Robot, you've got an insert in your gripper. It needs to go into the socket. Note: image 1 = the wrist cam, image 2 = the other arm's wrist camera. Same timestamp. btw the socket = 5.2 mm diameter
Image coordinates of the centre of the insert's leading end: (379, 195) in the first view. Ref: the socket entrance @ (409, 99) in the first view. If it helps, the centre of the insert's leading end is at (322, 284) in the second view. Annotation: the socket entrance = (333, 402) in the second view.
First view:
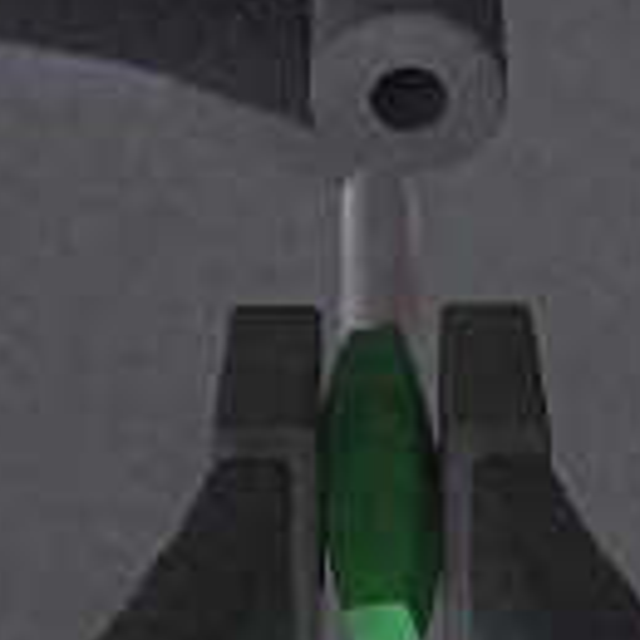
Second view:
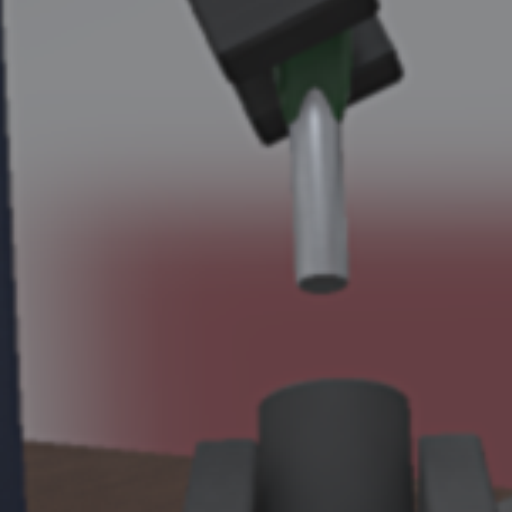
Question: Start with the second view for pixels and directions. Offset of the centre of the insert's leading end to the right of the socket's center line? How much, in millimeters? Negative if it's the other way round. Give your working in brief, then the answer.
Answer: Tip at (322, 284), socket at (333, 402)
Gap along the axis ≈ 10.1 mm
Pushed straight in, it lands at (327, 395)
Its miss has a component of 5.2 px to the left
Scale that way ≈ 11.91 px/mm
Offset = 5.2 / 11.91 = 0.4 mm
So: -0.4

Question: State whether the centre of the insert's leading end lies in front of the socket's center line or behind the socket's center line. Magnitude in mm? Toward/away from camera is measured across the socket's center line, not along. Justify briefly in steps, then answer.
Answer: The second view: tip at (322, 284), socket at (333, 402)
The first view: tip at (379, 195), socket at (409, 99)
Let g be the gap along the axis, d the offset away from the second view's camera, and s the offset to the right in the second view
s ≈ -0.4 mm
In the second view it looks 10.1 mm out along the axis: 0.94 g - 0.34 d = 10.1
In the first view it looks -2.0 mm across the axis (right is positive): 0.98 d + 0.18 s = -2.0
Solving: g = 10.0 mm, d = -2.0 mm
So: In front, 2.0 mm
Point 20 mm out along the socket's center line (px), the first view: (413, 299)
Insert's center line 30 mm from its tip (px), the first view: (382, 541)
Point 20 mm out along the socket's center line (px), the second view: (323, 188)
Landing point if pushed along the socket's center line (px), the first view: (378, 98)
